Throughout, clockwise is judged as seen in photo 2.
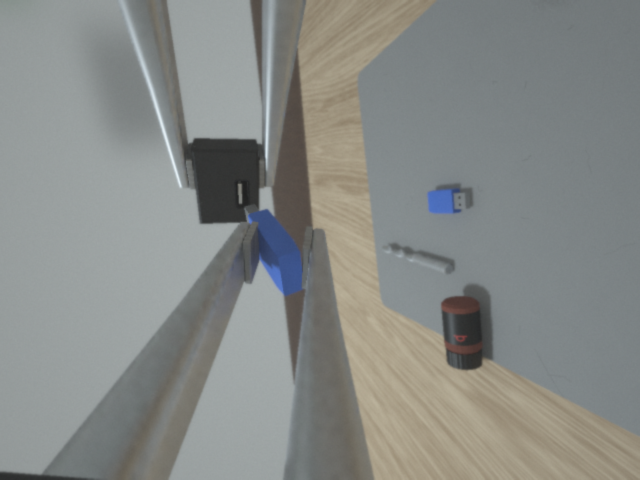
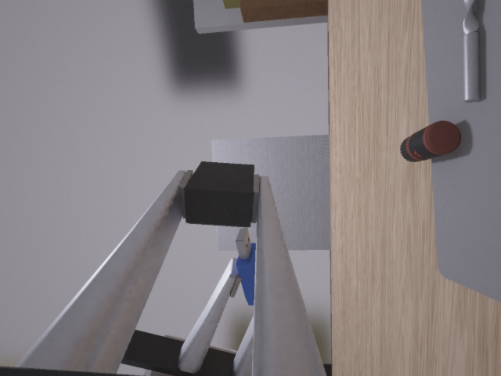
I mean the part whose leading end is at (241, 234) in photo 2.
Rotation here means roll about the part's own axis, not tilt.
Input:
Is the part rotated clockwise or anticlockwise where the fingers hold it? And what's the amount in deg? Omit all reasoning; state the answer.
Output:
clockwise, 8 degrees
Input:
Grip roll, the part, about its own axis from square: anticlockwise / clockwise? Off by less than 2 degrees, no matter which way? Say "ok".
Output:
clockwise
